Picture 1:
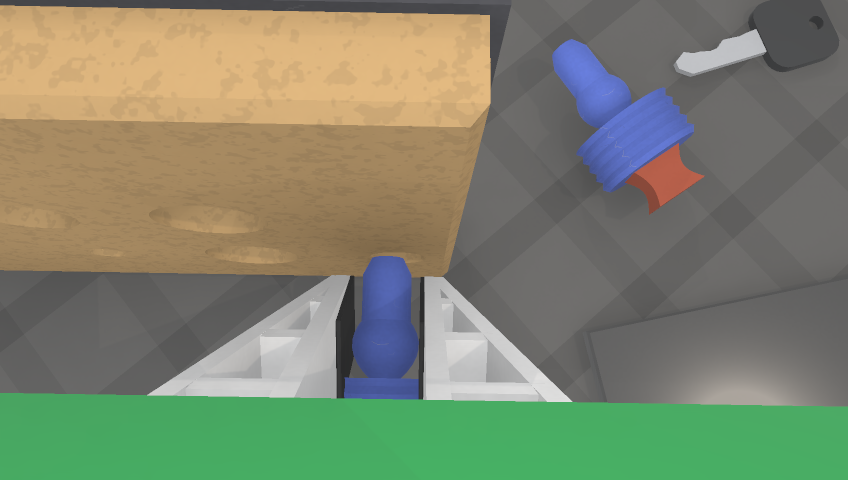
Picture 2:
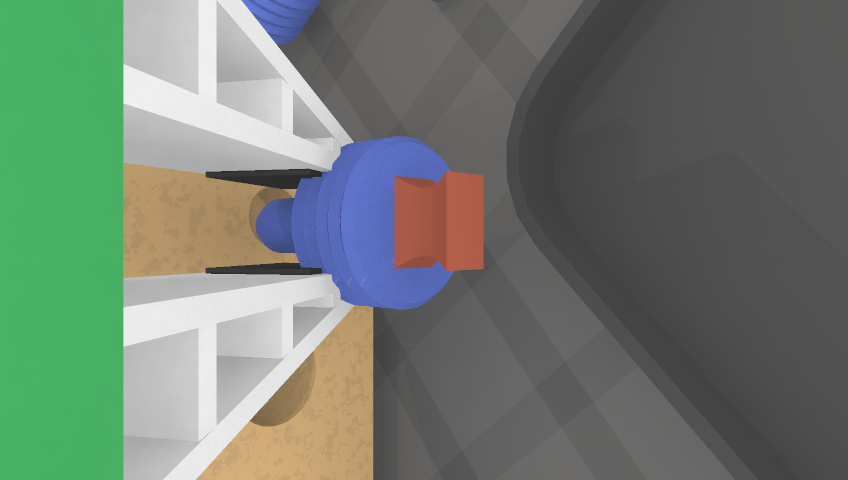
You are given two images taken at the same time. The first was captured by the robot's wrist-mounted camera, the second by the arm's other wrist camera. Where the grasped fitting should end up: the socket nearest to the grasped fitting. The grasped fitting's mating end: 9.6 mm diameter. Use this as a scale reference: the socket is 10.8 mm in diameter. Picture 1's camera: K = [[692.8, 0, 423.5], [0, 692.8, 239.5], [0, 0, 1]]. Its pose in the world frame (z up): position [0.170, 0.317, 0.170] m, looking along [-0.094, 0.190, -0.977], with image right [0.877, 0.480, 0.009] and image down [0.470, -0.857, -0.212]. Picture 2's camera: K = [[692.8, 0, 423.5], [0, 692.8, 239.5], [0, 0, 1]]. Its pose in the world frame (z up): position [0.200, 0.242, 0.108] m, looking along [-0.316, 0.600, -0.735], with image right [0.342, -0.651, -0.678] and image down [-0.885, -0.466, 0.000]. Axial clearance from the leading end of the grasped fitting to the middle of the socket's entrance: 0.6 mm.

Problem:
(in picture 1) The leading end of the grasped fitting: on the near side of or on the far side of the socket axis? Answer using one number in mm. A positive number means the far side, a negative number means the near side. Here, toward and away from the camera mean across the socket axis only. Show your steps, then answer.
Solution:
Picture 1: tip at x=387, y=258, socket at x=397, y=257
Picture 2: tip at x=270, y=226, socket at x=276, y=216
Let g be the gap along the axis, d the offset away from picture 1's camera, and s the offset to the right in picture 1
s ≈ -1.9 mm
In picture 1 it looks 0.3 mm out along the axis: 0.98 g + 0.19 d = 0.3
In picture 2 it looks -1.2 mm out along the axis: 0.58 g + 0.81 d + 0.08 s = -1.2
Solving: g = 0.6 mm, d = -1.8 mm
=> -1.8

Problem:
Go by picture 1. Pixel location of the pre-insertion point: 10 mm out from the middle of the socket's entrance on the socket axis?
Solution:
x=396, y=307

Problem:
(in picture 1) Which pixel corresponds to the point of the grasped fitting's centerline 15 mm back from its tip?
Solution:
x=385, y=334

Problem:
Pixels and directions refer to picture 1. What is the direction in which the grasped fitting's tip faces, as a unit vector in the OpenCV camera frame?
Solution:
[0.02, -0.98, 0.21]

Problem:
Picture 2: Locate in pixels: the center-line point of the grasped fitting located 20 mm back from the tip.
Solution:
x=342, y=224

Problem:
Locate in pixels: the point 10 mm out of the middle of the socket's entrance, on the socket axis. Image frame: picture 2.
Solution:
x=310, y=215

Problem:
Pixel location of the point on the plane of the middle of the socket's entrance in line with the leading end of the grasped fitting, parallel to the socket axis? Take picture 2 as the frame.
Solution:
x=268, y=226

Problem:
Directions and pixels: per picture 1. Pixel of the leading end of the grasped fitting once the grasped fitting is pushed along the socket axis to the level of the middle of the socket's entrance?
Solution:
x=387, y=256
